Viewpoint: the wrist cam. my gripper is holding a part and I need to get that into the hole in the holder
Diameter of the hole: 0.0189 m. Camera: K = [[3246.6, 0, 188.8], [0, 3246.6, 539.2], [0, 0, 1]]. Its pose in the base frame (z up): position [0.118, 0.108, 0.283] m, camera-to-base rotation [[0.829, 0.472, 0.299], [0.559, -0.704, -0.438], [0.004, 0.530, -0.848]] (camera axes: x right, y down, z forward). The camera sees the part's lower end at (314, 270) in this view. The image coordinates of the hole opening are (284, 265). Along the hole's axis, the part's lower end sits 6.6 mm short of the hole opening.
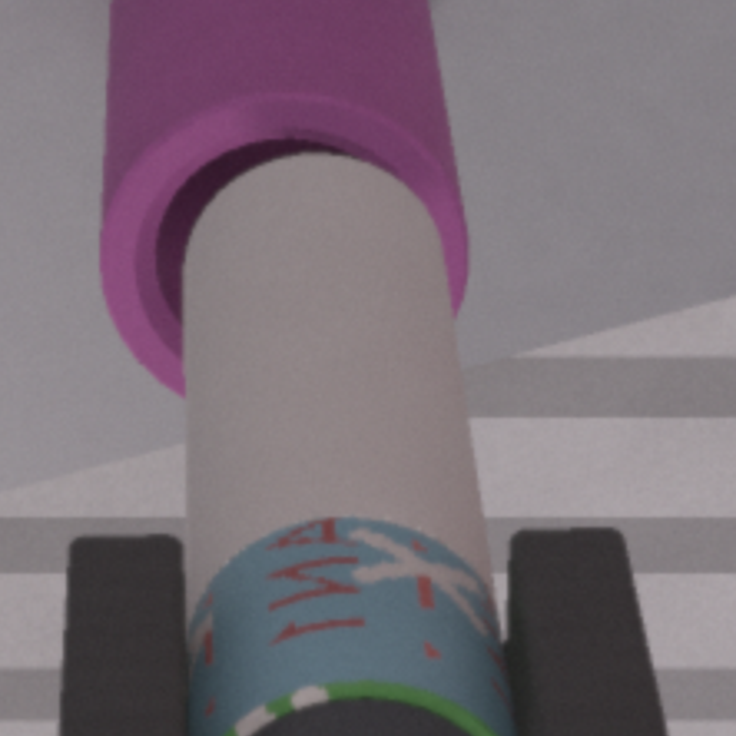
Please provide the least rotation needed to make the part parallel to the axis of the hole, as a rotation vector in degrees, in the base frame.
[0, 0, 0]

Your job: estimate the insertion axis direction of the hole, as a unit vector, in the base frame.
[0.00, 0.00, -1.00]

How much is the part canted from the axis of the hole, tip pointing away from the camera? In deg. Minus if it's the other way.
0.2

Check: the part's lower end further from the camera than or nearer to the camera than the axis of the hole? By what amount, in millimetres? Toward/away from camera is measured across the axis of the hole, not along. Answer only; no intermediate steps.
2.9 mm nearer

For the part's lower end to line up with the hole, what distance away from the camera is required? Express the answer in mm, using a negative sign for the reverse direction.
2.9

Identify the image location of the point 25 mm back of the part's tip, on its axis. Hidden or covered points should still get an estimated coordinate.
(328, 448)

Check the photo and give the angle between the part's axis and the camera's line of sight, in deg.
27.2

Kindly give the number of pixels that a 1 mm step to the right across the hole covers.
13.8

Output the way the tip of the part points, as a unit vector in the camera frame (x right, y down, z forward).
[0.00, -0.53, 0.85]

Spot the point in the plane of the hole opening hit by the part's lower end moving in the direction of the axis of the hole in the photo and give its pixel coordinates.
(310, 228)

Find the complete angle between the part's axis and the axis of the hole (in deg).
0.2
